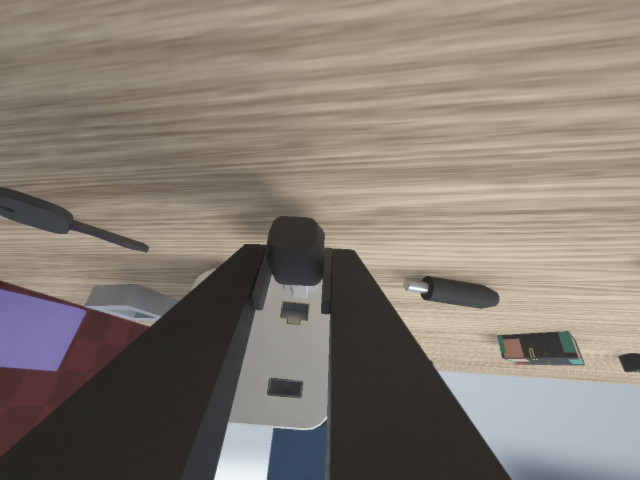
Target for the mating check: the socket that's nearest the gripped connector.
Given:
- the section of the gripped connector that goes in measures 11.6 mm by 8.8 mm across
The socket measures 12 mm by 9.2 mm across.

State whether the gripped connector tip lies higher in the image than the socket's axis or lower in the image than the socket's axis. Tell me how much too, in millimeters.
Higher, 2 mm

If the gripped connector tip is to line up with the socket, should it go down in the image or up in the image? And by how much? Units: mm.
Down, 2 mm

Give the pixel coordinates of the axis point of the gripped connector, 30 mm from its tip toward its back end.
[295, 244]

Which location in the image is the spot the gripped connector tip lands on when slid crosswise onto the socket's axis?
[298, 288]

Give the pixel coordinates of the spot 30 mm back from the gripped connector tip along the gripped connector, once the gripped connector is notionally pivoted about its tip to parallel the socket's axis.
[308, 244]

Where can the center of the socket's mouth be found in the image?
[294, 310]

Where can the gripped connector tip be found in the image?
[301, 283]

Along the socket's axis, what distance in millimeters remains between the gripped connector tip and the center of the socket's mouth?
Hard to tell when looking along the axis: probably 26 to 40 mm. A look from the side would help.

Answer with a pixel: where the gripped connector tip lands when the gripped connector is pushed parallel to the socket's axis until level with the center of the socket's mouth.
[297, 306]

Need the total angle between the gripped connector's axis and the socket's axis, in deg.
6°
